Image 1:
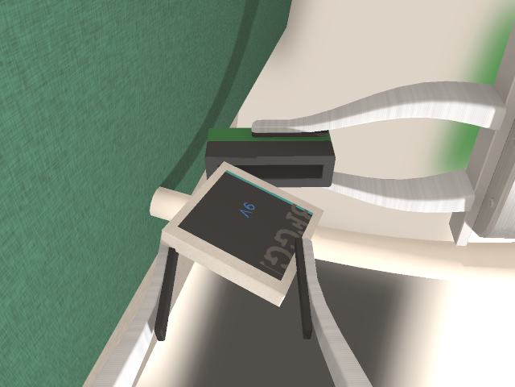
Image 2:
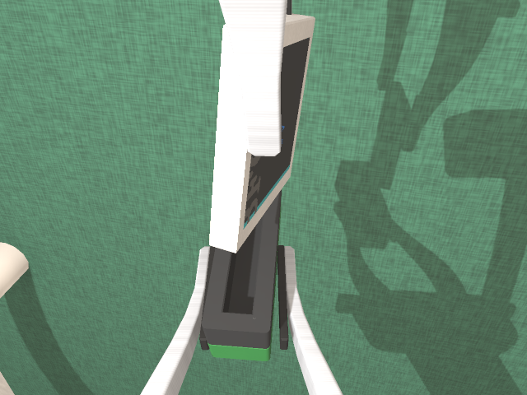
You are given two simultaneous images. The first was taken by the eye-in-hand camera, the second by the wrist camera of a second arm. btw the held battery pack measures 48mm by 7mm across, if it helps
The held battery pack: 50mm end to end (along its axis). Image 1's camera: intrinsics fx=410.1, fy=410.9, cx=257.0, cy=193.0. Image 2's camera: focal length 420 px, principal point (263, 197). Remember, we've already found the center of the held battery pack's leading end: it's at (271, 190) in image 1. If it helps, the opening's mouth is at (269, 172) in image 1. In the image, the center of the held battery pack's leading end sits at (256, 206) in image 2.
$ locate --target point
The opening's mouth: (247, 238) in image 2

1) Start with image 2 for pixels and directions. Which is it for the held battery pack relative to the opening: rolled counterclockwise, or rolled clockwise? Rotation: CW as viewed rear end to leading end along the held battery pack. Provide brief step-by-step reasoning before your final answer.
Across its leading end, its midline runs from (246, 203) to (266, 209)
Matched to the opening, that would run from (245, 205) to (266, 208)
So it's rolled about 15° clockwise
Final answer: Clockwise
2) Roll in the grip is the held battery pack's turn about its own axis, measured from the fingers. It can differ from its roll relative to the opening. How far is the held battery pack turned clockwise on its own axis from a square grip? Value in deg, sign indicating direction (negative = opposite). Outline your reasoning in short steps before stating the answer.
Across its leading end, its midline runs from (246, 203) to (266, 209)
Square in the fingers, that would run from (245, 205) to (266, 207)
So it's rolled about 16° clockwise
Final answer: 16
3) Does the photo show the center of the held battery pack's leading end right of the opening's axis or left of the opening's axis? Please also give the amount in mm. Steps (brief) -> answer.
Leading end at (256, 206), opening at (247, 238)
Gap along the axis ≈ 16.7 mm
Pushed straight in, it lands at (257, 239)
Its miss has a component of 10.7 px right
Scale that way ≈ 3.17 px/mm
Offset = 10.7 / 3.17 = 3.4 mm
Final answer: 3.4 mm right
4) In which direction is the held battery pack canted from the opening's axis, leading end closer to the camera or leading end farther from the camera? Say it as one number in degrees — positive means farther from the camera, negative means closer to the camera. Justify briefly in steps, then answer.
If it were straight, the held battery pack would be seen about 38° from end-on
It's seen about 61° from end-on
Its rear end leans 61 - 38 = 23° farther from the camera, so its leading end points closer to the camera
Final answer: -23
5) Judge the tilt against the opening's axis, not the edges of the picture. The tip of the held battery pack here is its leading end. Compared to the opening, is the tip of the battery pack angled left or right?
Left.
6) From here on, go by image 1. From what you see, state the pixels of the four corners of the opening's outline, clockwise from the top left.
(216, 165), (323, 165), (321, 178), (218, 179)
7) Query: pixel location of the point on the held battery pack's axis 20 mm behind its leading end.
(253, 218)
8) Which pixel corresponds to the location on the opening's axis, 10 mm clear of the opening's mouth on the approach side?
(270, 186)
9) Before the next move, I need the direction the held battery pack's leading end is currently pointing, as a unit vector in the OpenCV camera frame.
[0.38, -0.55, 0.74]
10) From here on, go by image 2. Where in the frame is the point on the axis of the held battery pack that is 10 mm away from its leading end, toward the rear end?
(260, 174)
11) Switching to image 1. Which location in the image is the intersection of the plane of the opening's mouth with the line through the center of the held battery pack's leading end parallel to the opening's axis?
(270, 166)
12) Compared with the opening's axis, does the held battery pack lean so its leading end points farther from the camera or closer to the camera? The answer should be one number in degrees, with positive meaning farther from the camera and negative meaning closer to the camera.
8
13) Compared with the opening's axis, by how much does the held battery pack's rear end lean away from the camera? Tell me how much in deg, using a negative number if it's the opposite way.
-8
